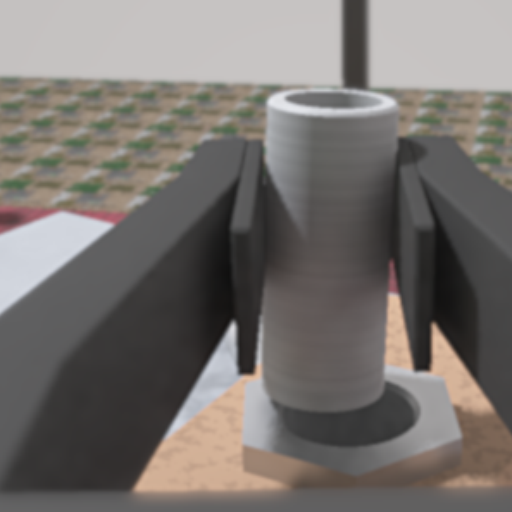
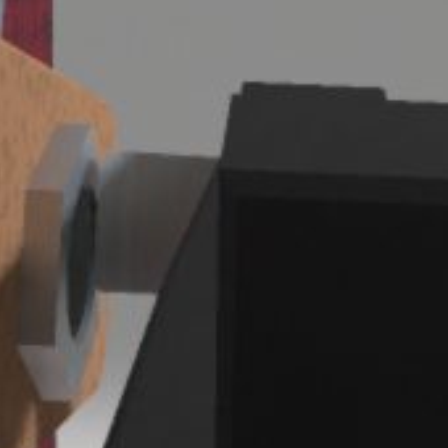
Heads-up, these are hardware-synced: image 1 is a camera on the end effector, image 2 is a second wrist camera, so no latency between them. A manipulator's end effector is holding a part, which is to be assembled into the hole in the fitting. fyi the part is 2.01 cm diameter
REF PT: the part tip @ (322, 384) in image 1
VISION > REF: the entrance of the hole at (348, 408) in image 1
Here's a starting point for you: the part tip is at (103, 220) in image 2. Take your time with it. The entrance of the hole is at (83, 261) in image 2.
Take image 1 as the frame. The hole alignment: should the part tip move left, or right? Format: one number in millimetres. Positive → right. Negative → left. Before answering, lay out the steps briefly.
Tip at (322, 384), hole at (348, 408)
Gap along the axis ≈ 2.0 mm
Pushed straight in, it lands at (322, 395)
Its miss has a component of 25.8 px left
Scale that way ≈ 6.2 px/mm
Offset = 25.8 / 6.2 = 4.2 mm
So: +4.2

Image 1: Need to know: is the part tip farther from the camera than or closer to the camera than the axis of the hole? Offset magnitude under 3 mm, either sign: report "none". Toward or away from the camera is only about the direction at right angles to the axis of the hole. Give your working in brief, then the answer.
Image 1: tip at (322, 384), hole at (348, 408)
Image 2: tip at (103, 220), hole at (83, 261)
Let g be the gap along the axis, d the offset away from image 1's camera, and s the offset to the right in image 1
s ≈ -4.2 mm
In image 1 it looks 4.0 mm out along the axis: 0.87 g + 0.49 d + 0.01 s = 4.0
In image 2 it looks -5.9 mm across the axis (down is positive): -0.51 d + 0.86 s = -5.9
Solving: g = 2.1 mm, d = 4.5 mm
So: farther

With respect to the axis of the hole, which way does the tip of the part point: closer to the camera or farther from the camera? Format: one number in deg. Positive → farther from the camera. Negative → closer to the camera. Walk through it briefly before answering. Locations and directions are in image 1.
Tip at (322, 384)
30 mm back along its center line: (329, 206)
If it were straight, that would be at (319, 210)
The difference has a component of 3.7 px farther from the camera
At about 2.12 px/mm, that's 3.7 / 2.12 = 1.7 mm
Its rear end leans asin(1.7 / 30) = 3° that way, so its tip points closer to the camera
So: -3

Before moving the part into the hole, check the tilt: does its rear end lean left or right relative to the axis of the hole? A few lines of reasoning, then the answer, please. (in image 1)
Tip at (322, 384)
30 mm back along its center line: (329, 206)
If it were straight, that would be at (319, 210)
The difference has a component of 9.6 px right
At about 6.45 px/mm, that's 9.6 / 6.45 = 1.5 mm
Its rear end leans asin(1.5 / 30) = 3° that way, so its tip points left
So: right
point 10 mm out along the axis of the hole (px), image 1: (348, 352)
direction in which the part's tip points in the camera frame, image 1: [-0.03, 0.97, 0.26]
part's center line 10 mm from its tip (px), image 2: (174, 224)
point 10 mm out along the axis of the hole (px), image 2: (155, 264)
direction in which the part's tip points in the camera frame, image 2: [-0.99, -0.07, -0.09]
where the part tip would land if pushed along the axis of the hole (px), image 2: (88, 219)
